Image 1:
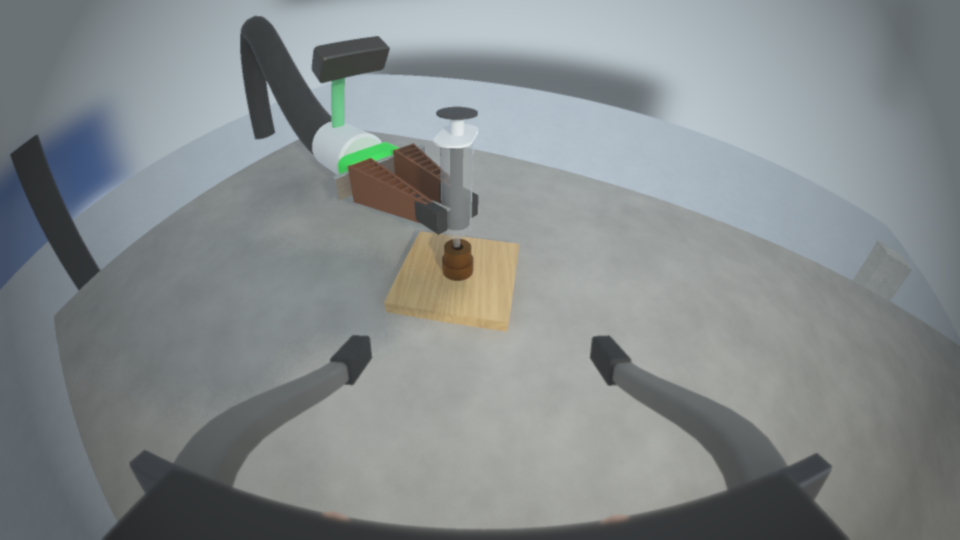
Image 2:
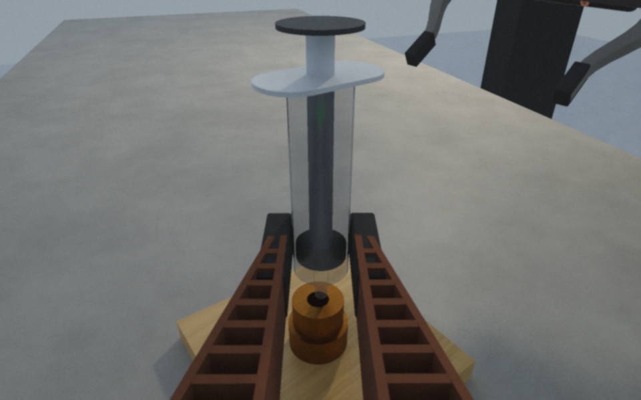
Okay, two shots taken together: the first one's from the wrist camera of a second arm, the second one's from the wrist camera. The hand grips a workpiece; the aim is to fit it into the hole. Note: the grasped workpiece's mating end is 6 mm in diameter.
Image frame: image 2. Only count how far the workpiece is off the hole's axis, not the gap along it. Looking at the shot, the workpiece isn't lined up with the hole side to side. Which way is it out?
Right
